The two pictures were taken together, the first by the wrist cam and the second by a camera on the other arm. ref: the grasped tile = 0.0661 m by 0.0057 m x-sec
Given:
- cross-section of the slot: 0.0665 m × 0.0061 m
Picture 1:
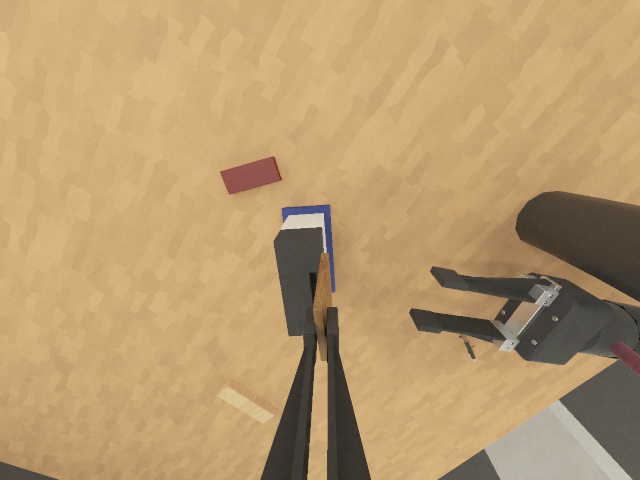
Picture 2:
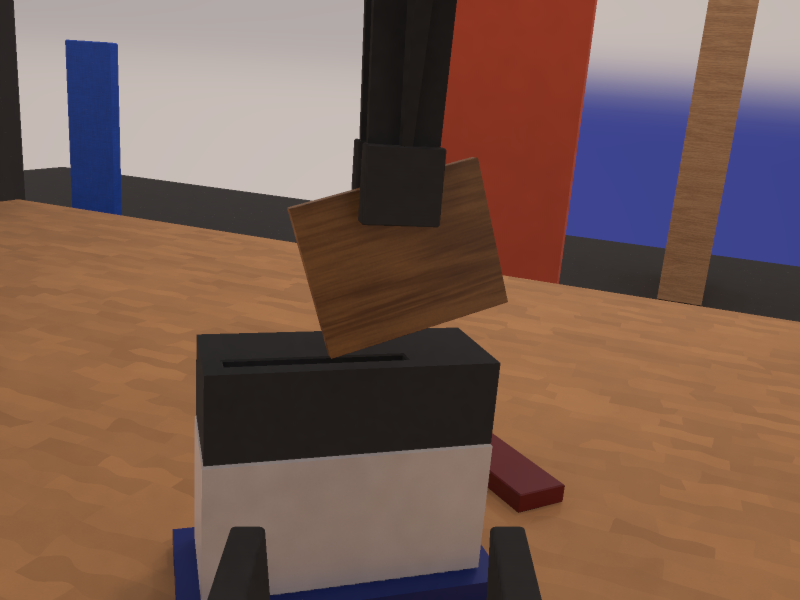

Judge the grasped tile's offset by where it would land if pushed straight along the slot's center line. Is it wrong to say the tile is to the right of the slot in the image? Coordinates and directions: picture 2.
No
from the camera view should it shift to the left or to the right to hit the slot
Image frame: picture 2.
to the left
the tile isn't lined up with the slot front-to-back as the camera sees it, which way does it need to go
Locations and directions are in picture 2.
back, away from the camera
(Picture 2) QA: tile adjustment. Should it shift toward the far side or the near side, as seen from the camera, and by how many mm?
Far side, 4.1 mm
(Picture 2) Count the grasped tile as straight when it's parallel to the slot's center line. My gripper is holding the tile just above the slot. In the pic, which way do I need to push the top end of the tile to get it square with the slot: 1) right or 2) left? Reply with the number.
1
